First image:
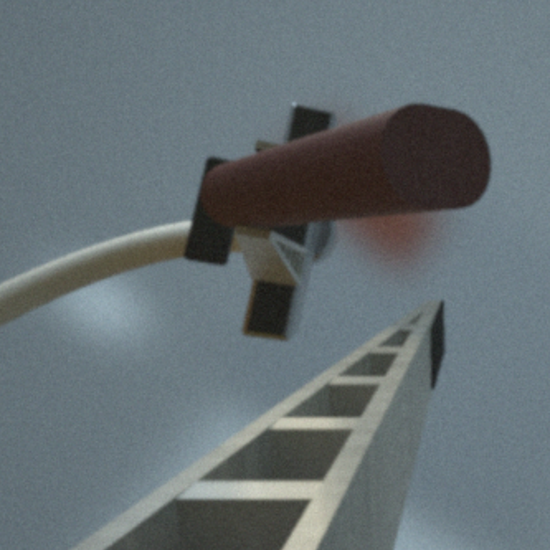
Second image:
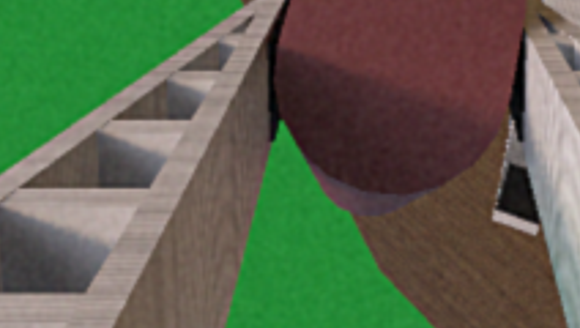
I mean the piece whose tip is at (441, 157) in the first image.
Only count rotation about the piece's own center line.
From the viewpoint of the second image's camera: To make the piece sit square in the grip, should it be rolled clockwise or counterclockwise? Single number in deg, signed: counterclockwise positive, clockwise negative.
13
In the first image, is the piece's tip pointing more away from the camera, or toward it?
Toward
